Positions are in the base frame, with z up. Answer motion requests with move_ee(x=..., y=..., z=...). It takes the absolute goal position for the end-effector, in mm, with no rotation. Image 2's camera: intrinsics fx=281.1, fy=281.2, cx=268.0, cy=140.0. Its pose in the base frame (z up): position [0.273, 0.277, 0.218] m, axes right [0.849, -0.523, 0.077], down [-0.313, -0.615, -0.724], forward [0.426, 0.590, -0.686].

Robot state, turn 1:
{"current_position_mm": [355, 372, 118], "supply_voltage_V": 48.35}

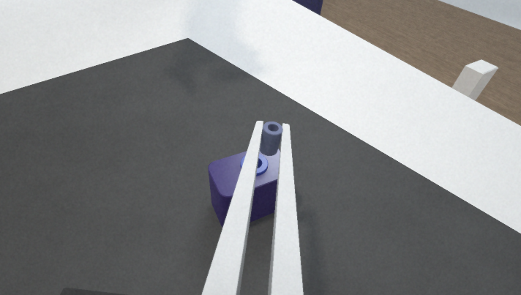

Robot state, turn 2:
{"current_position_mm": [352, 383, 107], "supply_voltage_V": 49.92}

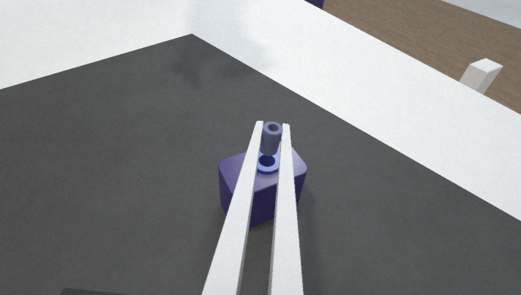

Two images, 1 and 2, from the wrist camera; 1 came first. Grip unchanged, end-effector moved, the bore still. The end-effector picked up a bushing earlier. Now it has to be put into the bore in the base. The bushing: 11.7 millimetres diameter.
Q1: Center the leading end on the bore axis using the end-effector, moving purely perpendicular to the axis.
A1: move_ee(x=360, y=394, z=107)

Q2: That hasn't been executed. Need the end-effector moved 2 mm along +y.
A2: move_ee(x=352, y=385, z=107)
